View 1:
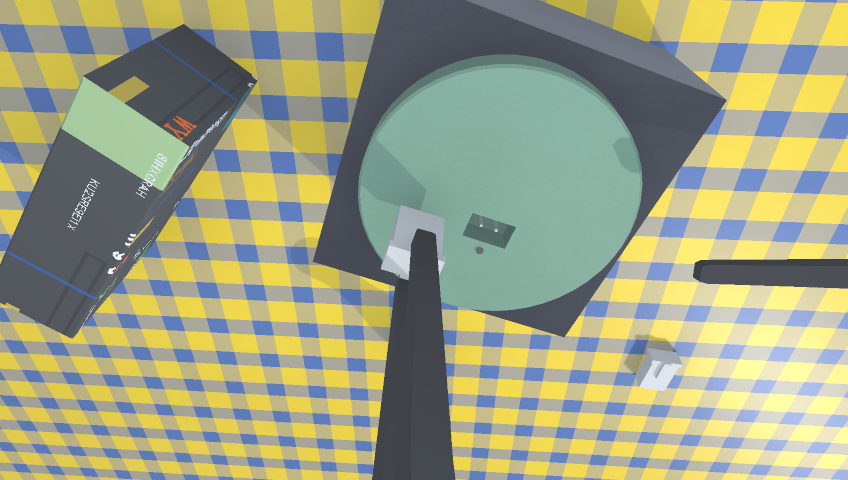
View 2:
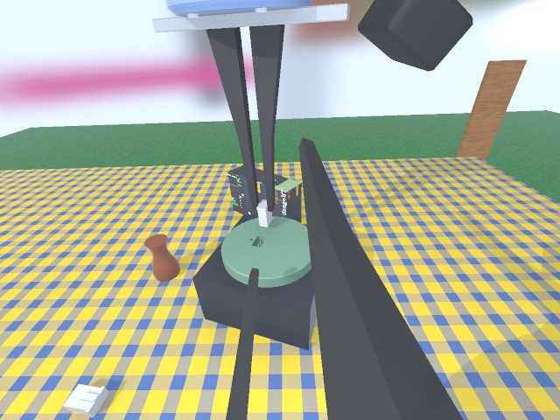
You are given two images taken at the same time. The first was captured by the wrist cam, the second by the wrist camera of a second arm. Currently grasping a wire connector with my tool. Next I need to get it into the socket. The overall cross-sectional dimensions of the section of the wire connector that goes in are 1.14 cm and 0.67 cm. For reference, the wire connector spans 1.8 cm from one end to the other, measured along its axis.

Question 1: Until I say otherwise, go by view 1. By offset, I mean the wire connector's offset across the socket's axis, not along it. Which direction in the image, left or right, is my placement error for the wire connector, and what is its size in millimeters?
Left, 18 mm

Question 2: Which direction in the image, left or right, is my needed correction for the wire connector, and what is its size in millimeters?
Right, 18 mm

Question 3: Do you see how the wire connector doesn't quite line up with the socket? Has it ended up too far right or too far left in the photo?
It's ended up too far left.

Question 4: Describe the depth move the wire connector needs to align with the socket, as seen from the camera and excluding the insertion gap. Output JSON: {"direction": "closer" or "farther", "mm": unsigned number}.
{"direction": "farther", "mm": 5}
